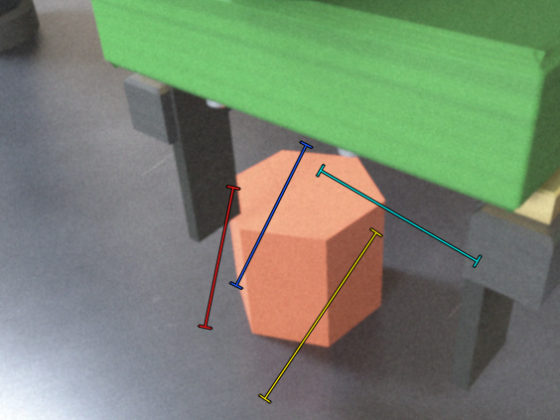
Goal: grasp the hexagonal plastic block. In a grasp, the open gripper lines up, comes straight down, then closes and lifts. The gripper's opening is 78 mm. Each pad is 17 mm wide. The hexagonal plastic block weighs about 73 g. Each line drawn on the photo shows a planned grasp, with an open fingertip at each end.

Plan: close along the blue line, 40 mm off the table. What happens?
It's held firmly, and lifts cleanly.
